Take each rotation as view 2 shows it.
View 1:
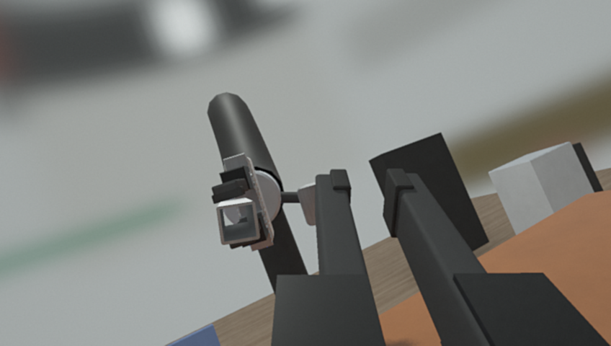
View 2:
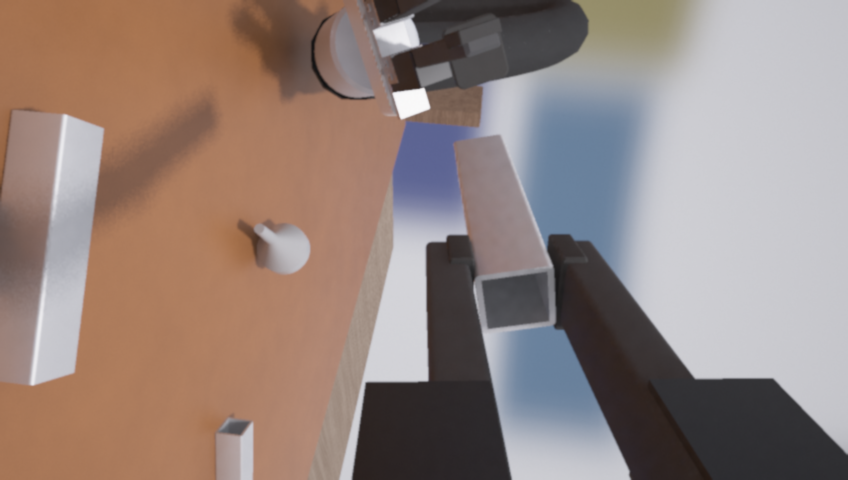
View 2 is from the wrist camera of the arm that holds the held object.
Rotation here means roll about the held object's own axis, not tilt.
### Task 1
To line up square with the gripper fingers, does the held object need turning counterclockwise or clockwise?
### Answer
Clockwise

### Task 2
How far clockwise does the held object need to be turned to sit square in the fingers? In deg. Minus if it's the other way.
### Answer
+9
